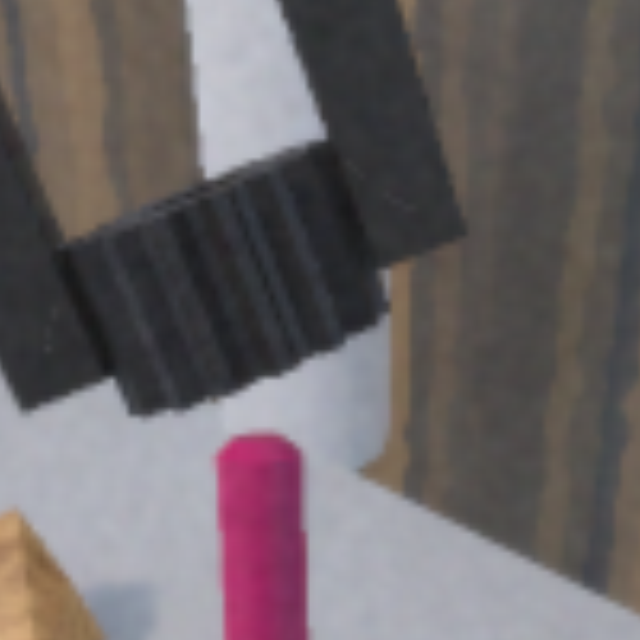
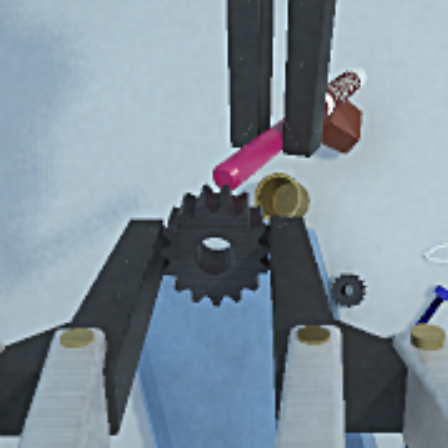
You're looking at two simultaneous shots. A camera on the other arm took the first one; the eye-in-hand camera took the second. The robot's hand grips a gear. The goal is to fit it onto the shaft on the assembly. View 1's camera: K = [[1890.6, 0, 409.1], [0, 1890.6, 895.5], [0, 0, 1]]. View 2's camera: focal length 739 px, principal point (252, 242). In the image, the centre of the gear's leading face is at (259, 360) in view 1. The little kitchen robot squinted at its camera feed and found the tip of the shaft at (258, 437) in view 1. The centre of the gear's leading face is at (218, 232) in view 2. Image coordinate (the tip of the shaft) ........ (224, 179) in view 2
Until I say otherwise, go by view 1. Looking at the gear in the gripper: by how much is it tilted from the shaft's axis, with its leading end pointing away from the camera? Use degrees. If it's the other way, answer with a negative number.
0
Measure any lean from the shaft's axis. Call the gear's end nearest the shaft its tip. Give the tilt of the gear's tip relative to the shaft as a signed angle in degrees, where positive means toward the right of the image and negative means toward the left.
+20°
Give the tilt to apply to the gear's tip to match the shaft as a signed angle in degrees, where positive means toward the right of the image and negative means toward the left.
-20°
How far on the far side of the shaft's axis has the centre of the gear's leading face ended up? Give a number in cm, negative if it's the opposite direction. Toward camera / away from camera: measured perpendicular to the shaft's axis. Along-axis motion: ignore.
1.05
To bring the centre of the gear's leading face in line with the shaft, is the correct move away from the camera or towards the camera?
towards
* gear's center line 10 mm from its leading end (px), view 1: (207, 230)
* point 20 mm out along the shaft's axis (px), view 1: (245, 136)
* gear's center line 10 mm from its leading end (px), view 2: (215, 251)
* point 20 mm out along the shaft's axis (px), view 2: (182, 210)
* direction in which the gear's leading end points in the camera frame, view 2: [0.00, -0.37, 0.93]
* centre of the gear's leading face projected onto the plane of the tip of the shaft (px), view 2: (224, 226)
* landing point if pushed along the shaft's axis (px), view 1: (262, 412)
